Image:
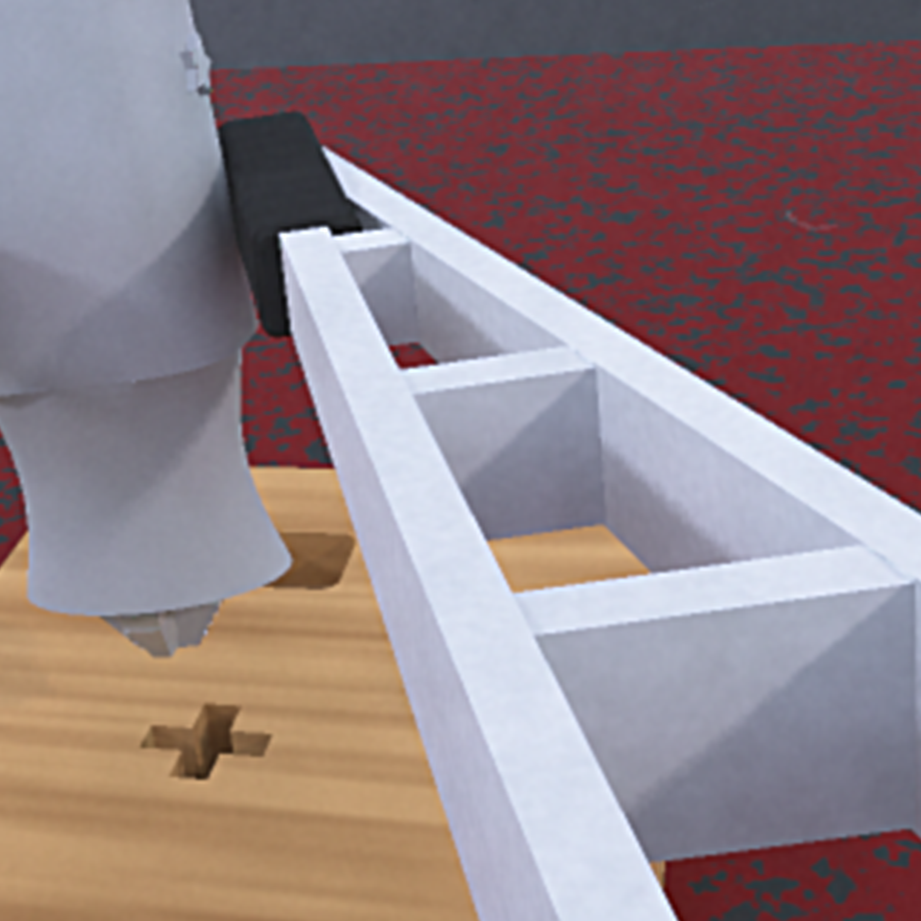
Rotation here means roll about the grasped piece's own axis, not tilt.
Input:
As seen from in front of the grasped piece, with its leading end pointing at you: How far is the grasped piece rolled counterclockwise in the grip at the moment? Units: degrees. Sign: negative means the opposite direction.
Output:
20
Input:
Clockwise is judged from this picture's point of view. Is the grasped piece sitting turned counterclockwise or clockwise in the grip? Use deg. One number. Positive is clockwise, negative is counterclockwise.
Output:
20
